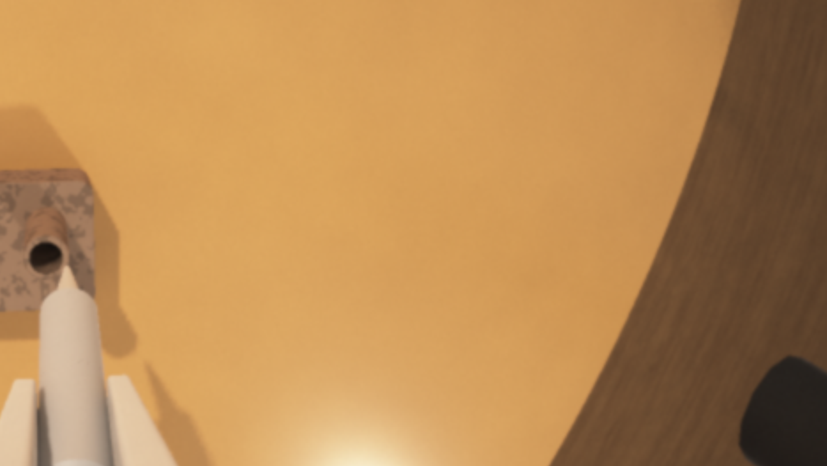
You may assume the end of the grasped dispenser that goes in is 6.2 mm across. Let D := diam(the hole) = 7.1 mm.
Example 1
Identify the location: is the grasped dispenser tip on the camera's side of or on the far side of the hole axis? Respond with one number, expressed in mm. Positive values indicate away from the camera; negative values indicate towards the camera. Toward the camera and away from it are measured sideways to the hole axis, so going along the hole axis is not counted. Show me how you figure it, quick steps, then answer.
Leading end at [66, 268], hole at [46, 258]
Gap along the axis ≈ 6.5 mm
Pushed straight in, it lands at [66, 259]
Its miss has a component of 1.7 px away from the camera
Scale that way ≈ 4.65 px/mm
Offset = 1.7 / 4.65 = 0.4 mm
Answer: 0.4
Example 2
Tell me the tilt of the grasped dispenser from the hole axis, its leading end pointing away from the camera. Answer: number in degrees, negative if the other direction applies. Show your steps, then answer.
Leading end at [66, 268]
50 mm back along its center line: [73, 423]
If it were straight, that would be at [74, 379]
The difference has a component of 45.9 px away from the camera
At about 6.32 px/mm, that's 45.9 / 6.32 = 7.3 mm
Its back end leans asin(7.3 / 50) = 8° that way, so its leading end points towards the camera
Answer: -8
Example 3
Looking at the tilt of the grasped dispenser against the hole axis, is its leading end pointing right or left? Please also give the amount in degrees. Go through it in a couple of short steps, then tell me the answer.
Leading end at [66, 268]
50 mm back along its center line: [73, 423]
If it were straight, that would be at [74, 379]
The difference has a component of 2.4 px left
At about 7.19 px/mm, that's 2.4 / 7.19 = 0.3 mm
Its back end leans asin(0.3 / 50) = 0° that way
Answer: 0 degrees
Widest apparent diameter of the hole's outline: 34 px
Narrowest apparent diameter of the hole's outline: 33 px
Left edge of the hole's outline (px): [28, 258]
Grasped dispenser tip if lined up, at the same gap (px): [45, 267]
